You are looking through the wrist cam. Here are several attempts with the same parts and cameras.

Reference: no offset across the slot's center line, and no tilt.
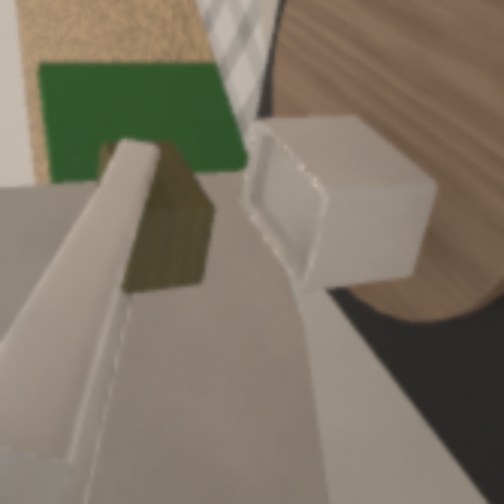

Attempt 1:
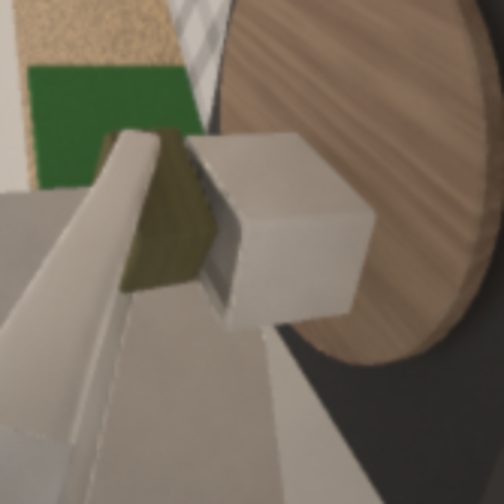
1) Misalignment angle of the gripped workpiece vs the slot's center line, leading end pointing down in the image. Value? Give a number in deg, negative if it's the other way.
-3
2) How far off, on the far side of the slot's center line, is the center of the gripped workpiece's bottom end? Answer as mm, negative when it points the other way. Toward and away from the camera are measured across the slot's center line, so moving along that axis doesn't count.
8

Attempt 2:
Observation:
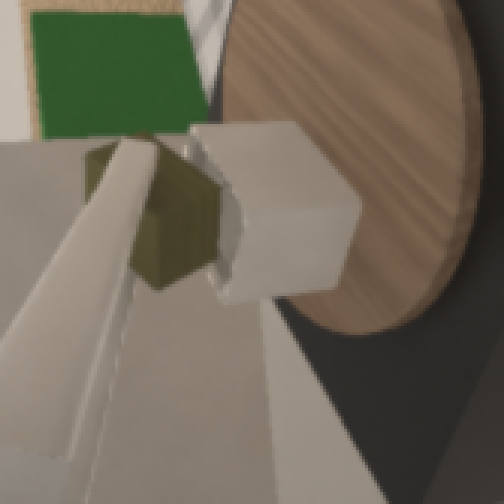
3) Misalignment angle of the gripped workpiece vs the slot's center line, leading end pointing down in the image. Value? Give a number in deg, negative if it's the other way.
-17
